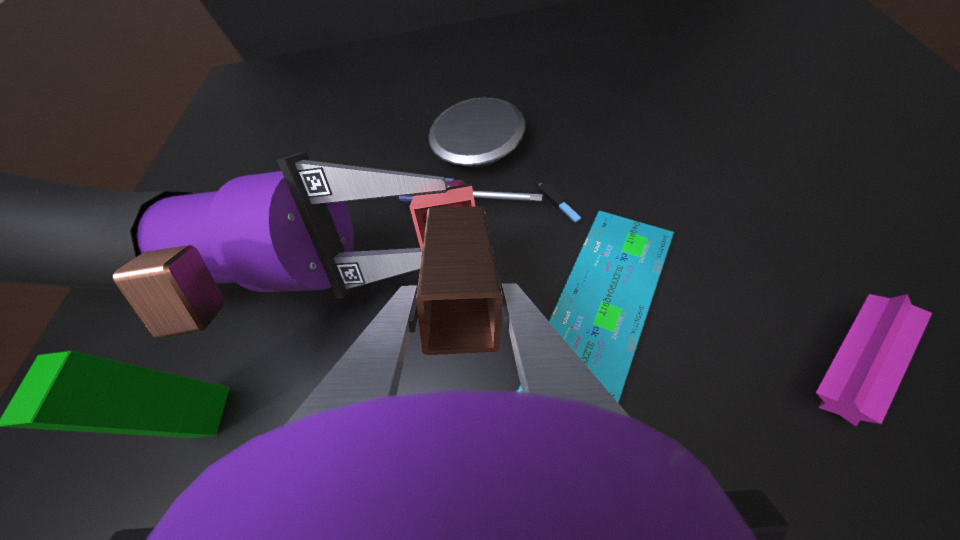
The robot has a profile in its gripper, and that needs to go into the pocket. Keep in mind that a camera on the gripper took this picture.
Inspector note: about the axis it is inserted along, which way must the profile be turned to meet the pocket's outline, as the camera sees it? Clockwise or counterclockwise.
counterclockwise

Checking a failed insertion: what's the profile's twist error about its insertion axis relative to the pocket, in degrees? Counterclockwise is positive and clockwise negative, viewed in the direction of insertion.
-9°

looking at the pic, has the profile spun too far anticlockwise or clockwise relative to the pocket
clockwise

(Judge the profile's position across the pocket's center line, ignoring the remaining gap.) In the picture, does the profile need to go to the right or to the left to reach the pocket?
It needs to go to the left.

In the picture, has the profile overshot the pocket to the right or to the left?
It has overshot to the right.

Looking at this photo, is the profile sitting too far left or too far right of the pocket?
It's sitting too far right.

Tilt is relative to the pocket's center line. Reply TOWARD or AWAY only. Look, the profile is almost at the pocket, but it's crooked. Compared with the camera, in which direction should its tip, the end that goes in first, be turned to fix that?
AWAY

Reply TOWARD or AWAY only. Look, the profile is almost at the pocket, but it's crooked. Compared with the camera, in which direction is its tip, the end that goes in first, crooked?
TOWARD

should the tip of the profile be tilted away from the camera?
yes

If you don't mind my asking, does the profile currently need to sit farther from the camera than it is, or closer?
farther

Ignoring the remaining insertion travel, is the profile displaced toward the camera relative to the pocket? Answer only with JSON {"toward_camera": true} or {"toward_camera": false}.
{"toward_camera": true}

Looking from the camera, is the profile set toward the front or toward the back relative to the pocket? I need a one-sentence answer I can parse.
It is set toward the front.
